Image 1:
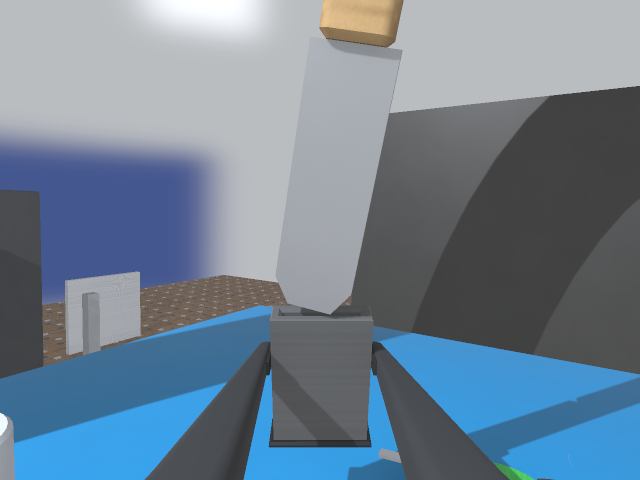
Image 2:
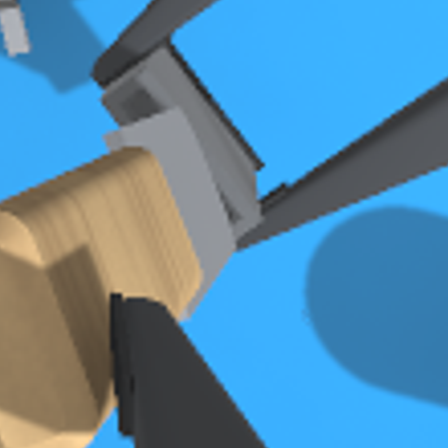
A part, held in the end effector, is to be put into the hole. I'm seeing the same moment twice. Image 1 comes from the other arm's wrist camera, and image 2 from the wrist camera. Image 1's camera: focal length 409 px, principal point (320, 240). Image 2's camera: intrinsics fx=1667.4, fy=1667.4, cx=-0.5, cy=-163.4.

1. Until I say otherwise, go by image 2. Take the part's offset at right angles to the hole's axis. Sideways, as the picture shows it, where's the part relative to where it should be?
Too far right

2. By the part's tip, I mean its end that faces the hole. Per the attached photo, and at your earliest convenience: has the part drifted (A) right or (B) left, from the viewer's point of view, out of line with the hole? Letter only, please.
A

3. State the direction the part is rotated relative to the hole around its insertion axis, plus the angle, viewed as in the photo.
clockwise, 14°

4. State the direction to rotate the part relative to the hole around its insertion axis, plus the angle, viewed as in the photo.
counterclockwise, 14°

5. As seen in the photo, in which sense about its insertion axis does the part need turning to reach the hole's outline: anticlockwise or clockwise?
anticlockwise

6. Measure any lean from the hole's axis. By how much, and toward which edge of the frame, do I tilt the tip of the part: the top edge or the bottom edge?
7° toward the top edge

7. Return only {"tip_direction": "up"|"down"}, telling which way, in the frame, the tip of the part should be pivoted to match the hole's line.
{"tip_direction": "up"}

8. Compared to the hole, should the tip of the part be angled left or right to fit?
Left.

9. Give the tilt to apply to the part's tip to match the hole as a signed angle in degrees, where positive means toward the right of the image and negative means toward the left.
-6°

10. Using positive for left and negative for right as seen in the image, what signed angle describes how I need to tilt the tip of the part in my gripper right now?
6°

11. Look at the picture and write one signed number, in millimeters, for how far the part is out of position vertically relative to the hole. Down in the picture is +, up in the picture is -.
+1.5 mm

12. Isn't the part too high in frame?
No

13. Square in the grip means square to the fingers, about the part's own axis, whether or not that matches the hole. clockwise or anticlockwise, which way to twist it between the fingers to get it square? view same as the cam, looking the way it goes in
clockwise

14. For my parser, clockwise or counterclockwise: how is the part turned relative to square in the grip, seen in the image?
counterclockwise

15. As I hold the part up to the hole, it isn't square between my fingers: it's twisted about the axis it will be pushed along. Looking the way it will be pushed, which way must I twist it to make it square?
Clockwise
